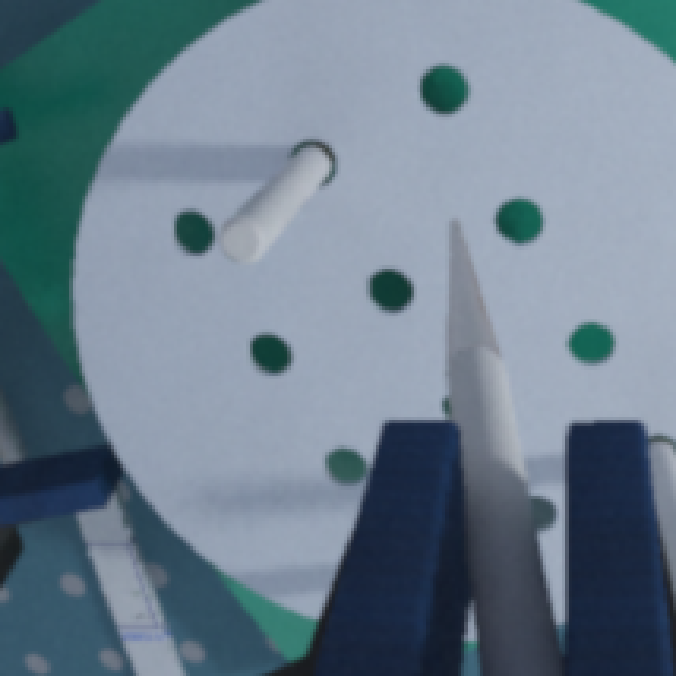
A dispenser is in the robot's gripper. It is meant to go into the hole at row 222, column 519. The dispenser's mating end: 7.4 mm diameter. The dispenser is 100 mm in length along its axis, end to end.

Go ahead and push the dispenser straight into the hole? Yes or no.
No. Swing the dispenser's back end 6.4 degrees left and 11.1 degrees up in the image, pivoting on its tip. Move the dispenser 10.8 mm right and 10.1 mm down in the image. Then slide it straight in.
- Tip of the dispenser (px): [454, 222]
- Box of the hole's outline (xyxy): [494, 198, 544, 245]
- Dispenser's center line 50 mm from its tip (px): [479, 400]
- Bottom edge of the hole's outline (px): [519, 246]
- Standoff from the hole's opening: 37.3 mm
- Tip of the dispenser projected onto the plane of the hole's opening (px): [465, 174]
